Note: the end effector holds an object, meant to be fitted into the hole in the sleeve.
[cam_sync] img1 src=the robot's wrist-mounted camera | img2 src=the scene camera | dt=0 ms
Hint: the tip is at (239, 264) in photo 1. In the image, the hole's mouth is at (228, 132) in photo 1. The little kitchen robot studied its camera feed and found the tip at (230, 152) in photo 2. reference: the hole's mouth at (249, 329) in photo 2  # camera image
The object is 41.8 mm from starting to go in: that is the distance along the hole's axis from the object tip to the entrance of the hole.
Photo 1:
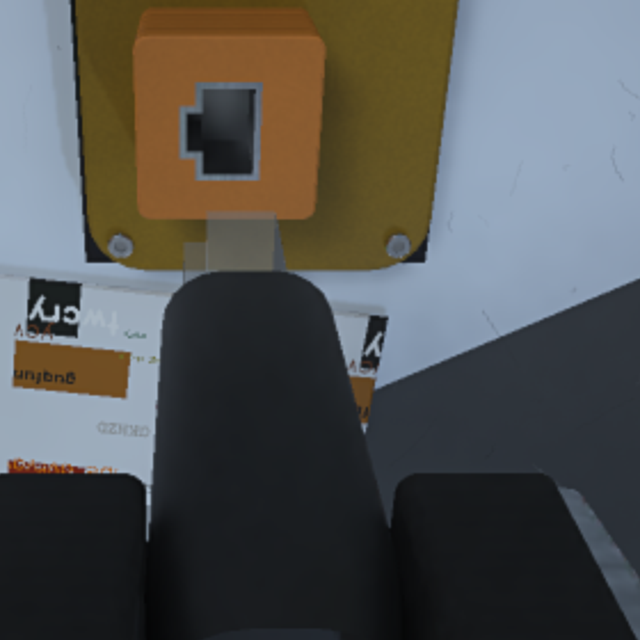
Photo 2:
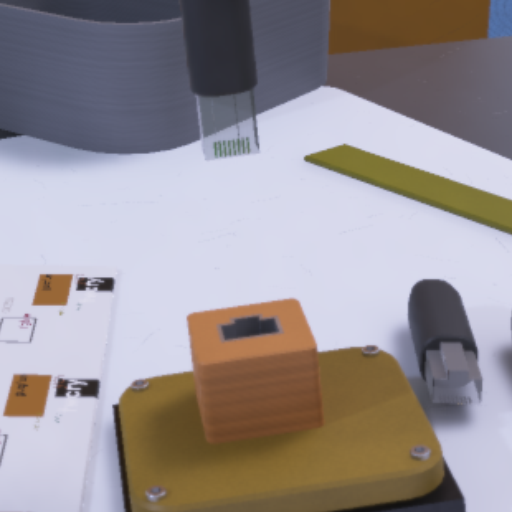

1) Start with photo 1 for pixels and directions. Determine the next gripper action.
It's lined up and straight, so guide it straight in.
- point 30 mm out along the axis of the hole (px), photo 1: (236, 218)
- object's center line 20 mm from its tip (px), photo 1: (249, 373)
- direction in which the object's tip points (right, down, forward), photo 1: [0.00, -0.47, 0.88]
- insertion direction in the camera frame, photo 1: [0.00, -0.47, 0.88]
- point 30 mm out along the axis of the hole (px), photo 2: (236, 203)
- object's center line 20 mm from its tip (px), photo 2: (221, 63)
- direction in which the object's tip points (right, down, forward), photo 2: [0.11, 0.95, 0.29]
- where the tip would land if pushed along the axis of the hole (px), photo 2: (250, 328)
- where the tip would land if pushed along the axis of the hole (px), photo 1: (227, 132)
